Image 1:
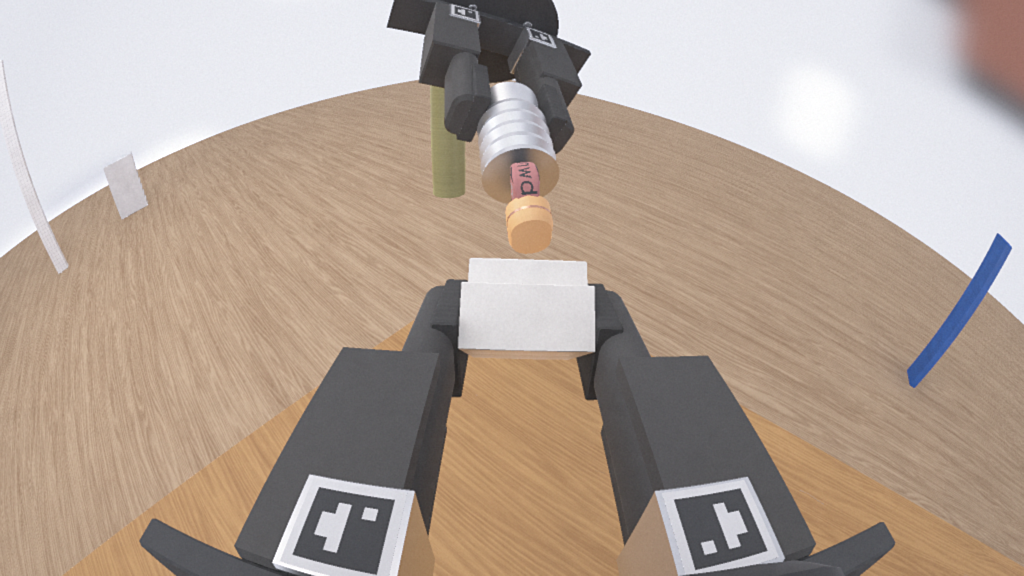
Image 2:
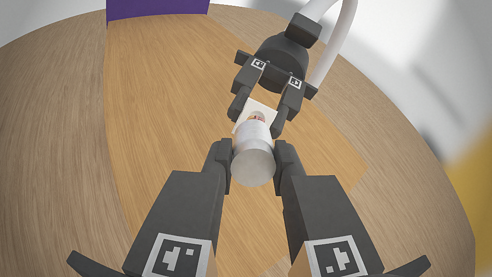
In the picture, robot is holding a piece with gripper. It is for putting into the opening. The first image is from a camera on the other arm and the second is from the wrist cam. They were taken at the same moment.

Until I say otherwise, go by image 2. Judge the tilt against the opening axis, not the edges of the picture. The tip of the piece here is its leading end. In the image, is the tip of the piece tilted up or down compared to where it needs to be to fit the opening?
up
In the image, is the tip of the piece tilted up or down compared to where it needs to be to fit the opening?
up
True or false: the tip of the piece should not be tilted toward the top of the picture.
True
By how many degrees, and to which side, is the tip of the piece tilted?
2° to the left
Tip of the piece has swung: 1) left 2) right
1
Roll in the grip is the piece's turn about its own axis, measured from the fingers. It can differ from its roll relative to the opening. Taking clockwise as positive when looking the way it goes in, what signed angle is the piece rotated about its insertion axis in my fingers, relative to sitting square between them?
25°
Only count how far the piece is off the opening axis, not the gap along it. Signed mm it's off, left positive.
3 mm
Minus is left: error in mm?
-3 mm
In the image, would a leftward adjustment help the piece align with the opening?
No
